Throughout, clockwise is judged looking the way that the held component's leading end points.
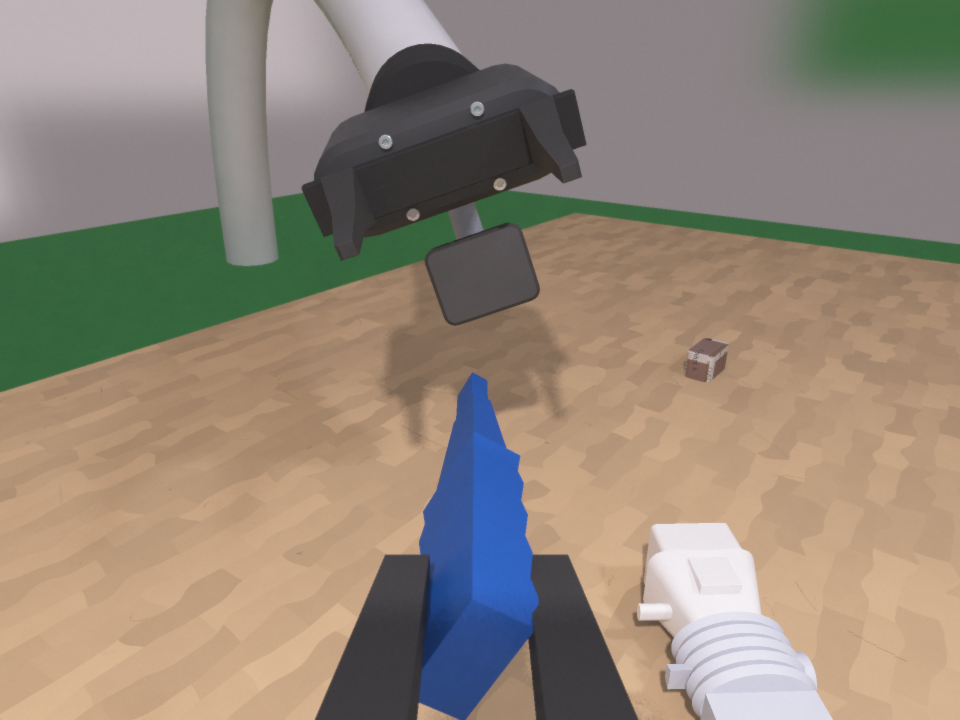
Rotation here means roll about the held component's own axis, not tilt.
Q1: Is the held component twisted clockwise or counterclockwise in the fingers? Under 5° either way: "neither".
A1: clockwise
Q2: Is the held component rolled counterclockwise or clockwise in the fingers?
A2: clockwise
